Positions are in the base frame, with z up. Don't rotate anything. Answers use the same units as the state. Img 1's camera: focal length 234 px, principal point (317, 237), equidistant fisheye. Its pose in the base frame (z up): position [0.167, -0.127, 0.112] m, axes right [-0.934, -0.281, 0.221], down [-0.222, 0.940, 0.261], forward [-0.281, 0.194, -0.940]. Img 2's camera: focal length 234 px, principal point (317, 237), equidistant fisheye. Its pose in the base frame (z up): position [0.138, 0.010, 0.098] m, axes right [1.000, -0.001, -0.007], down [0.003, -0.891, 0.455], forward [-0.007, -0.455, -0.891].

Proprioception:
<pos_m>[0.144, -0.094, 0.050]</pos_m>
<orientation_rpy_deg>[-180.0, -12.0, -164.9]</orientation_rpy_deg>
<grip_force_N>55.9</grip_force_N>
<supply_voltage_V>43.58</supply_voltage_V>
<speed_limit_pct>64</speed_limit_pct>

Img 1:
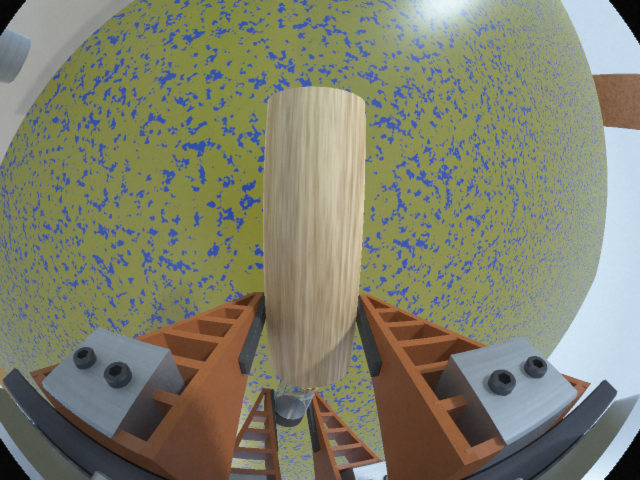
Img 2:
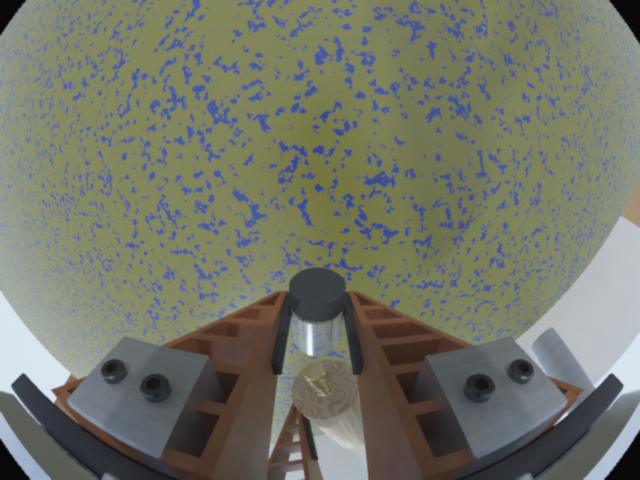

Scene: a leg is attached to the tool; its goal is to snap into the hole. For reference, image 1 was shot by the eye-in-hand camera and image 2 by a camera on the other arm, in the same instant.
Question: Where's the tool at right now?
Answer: [0.144, -0.094, 0.050]

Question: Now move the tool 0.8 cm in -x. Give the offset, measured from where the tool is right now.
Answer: [-0.008, 0.000, 0.000]
